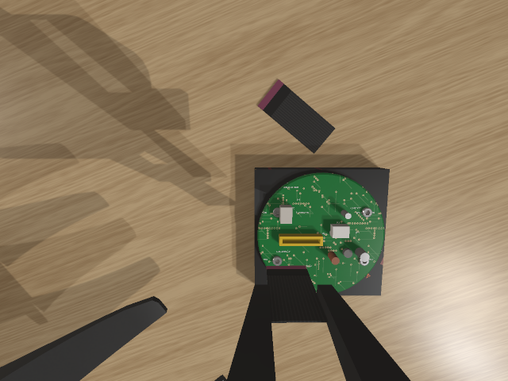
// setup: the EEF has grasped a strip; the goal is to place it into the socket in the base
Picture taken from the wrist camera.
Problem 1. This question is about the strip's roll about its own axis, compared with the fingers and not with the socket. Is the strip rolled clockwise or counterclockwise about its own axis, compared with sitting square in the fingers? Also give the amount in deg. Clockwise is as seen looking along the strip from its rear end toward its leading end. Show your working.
Across its leading end, its midline runs from [266, 266] to [305, 266]
Square in the fingers, that would run from [266, 266] to [305, 266]
So it's rolled about 0°
=> 0°

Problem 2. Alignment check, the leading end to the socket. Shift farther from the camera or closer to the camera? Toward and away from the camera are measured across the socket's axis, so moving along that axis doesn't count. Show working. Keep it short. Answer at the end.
Leading end at [285, 266], socket at [301, 241]
Gap along the axis ≈ 18.2 mm
Pushed straight in, it lands at [282, 252]
Its miss has a component of 5.2 px farther from the camera
Scale that way ≈ 1.74 px/mm
Offset = 5.2 / 1.74 = 3.0 mm
=> Closer

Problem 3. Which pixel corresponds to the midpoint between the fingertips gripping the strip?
[292, 288]

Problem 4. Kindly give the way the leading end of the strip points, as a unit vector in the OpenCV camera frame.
[-0.01, -0.15, 0.99]

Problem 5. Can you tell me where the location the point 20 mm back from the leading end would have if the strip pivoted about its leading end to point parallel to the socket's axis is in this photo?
[290, 286]

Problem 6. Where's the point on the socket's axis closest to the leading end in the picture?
[306, 253]

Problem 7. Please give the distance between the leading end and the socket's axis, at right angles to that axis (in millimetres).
12.1
